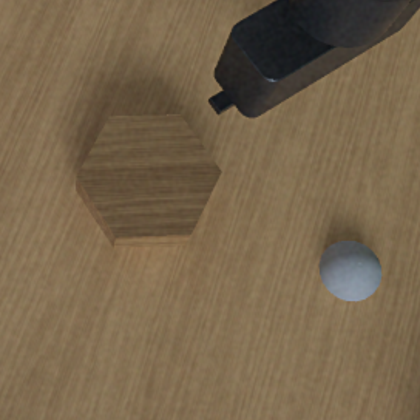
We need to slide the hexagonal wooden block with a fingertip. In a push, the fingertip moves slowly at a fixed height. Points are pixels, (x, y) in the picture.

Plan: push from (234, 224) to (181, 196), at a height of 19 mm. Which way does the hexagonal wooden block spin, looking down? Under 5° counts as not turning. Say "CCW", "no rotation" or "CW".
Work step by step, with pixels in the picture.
In the picture, it goes mostly left.
The center of mass is at (146, 181).
The push's line passes through the center of mass.
Pushing left, through the center of mass, slides it with almost no turn.
Answer: no rotation
